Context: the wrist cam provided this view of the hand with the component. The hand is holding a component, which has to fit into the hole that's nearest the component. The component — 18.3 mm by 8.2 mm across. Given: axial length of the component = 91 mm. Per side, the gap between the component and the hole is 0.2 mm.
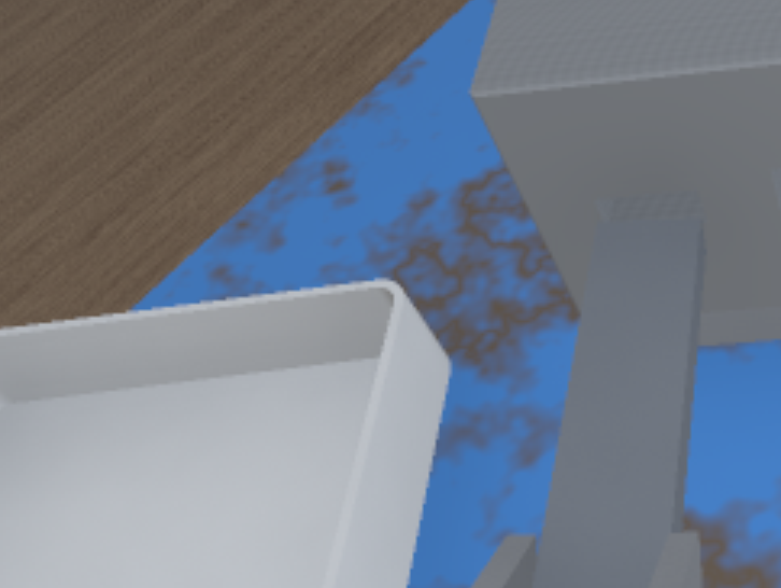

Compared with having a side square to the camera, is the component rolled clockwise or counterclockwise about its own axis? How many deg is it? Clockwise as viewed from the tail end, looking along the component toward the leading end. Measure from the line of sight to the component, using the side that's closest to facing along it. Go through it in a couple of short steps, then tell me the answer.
Across its leading end, its midline runs from [601, 238] to [703, 235]
Square to the camera, that would run from [600, 229] to [703, 243]
So it's rolled about 14° counterclockwise
Final answer: Counterclockwise, 14°
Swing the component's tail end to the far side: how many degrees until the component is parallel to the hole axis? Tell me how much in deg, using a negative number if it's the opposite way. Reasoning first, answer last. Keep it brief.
Leading end at [652, 236]
50 mm back along its center line: [621, 472]
If it were straight, that would be at [620, 479]
The difference has a component of 7.2 px to the near side
At about 3.39 px/mm, that's 7.2 / 3.39 = 2.1 mm
Its tail end leans asin(2.1 / 50) = 2° that way, so its leading end points to the far side
Final answer: 2
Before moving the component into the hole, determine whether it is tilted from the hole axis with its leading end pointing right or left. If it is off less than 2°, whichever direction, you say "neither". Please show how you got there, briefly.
Leading end at [652, 236]
50 mm back along its center line: [621, 472]
If it were straight, that would be at [620, 479]
The difference has a component of 0.2 px right
At about 6.72 px/mm, that's 0.2 / 6.72 = 0.0 mm
Its tail end leans asin(0.0 / 50) = 0° that way
Final answer: neither
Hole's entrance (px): [651, 211]
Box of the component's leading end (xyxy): [597, 218, 706, 254]
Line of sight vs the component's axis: 46°
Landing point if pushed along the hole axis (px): [654, 218]
